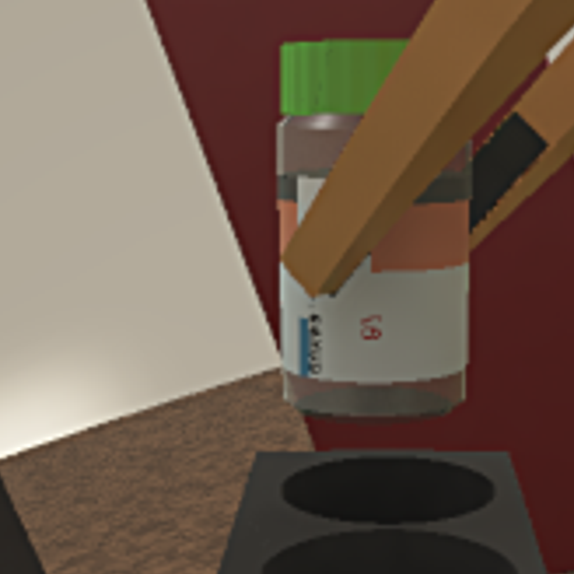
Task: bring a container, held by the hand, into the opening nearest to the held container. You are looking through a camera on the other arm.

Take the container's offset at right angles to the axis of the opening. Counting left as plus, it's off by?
2 mm
